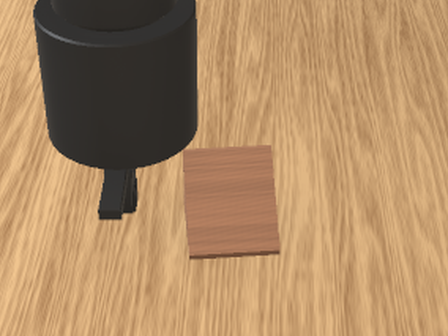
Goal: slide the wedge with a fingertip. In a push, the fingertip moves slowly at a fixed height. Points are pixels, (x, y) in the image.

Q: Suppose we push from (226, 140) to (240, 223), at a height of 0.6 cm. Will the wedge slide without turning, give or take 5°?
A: No
